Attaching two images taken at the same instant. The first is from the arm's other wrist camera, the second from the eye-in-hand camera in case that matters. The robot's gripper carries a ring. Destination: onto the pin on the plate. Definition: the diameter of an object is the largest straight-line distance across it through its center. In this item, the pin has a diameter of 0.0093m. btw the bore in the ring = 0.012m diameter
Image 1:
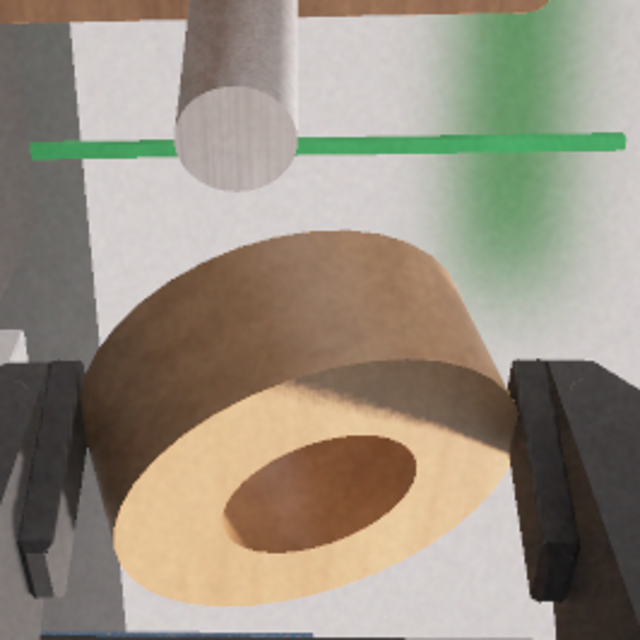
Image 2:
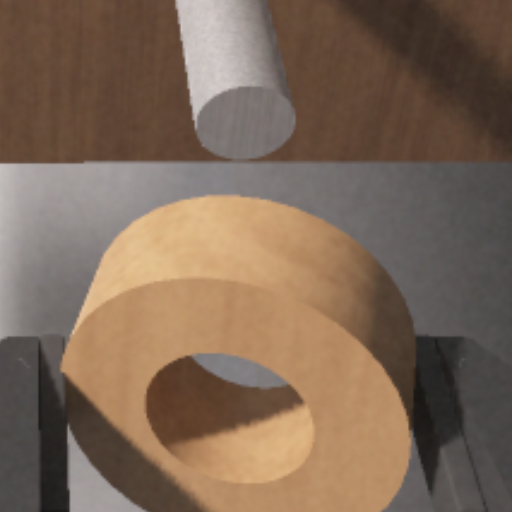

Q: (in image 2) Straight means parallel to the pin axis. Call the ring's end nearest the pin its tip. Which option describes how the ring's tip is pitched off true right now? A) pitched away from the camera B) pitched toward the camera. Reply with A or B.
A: A

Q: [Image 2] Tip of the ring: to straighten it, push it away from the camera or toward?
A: Toward

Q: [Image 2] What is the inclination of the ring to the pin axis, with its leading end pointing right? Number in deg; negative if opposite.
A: 15

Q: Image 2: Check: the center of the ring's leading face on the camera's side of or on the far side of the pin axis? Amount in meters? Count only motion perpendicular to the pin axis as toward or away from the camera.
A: Camera's side, 0.0016 m

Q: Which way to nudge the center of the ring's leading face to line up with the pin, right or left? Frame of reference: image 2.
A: Right

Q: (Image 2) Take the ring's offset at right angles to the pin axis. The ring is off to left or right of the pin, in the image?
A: Left

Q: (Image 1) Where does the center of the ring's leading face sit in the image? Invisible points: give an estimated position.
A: (272, 370)

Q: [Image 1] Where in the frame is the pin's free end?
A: (235, 141)

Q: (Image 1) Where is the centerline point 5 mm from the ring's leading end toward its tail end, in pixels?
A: (296, 433)

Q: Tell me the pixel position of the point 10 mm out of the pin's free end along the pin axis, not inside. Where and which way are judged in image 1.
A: (231, 222)

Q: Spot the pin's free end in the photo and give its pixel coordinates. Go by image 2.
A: (245, 123)

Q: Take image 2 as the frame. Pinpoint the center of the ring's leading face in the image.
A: (248, 327)

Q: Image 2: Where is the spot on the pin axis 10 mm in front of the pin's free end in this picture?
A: (261, 202)

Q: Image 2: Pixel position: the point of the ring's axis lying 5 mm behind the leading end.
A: (238, 372)

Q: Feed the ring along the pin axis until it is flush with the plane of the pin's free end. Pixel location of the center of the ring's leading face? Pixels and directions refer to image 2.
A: (213, 116)

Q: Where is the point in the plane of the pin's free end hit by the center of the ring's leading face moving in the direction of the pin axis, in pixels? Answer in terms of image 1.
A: (276, 151)
